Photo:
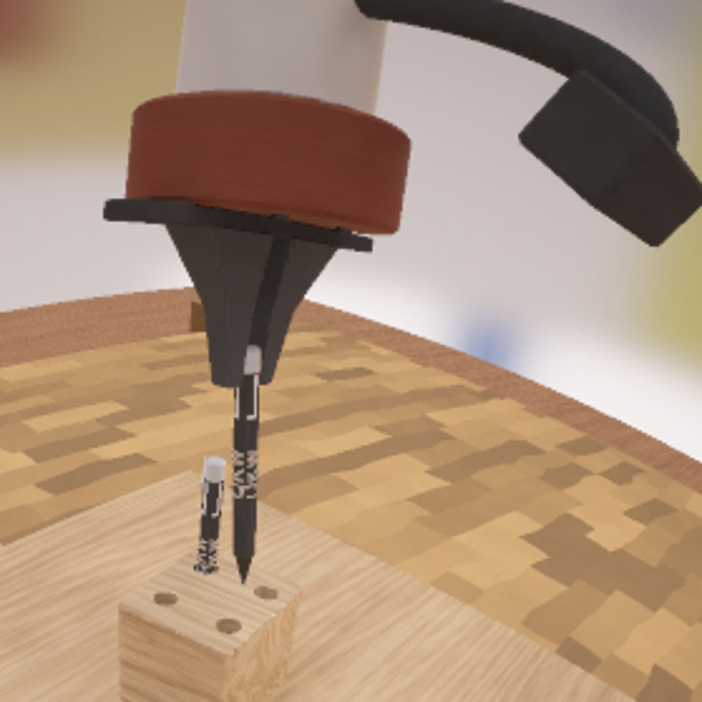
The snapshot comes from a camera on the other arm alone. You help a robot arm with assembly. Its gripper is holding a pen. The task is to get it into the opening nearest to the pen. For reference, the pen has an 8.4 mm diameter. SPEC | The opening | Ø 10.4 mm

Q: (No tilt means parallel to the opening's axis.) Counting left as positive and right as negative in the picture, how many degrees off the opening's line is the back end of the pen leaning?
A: 5°
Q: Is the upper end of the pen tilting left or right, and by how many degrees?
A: Left, 5 degrees
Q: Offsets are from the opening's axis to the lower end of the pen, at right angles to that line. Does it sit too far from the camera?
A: No.
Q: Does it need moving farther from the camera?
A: Yes.
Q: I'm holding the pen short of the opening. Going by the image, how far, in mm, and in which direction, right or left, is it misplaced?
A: 3.9 mm, right
